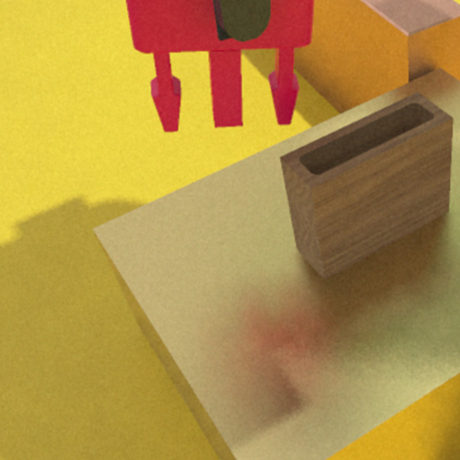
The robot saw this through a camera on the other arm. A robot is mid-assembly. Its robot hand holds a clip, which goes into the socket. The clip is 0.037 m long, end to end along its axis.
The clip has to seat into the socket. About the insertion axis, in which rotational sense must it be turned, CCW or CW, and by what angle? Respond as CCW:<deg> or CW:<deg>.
CCW:22.4

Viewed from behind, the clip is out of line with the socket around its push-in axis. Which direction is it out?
Clockwise

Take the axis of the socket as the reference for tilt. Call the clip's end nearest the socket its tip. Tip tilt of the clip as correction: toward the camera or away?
As correction, the tip should be tilted 5.8° toward the camera.

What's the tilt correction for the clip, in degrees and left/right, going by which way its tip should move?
8.9° right

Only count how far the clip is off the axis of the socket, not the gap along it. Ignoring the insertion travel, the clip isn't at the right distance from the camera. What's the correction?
Bring it closer to the camera.

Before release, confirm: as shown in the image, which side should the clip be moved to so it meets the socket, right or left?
Right
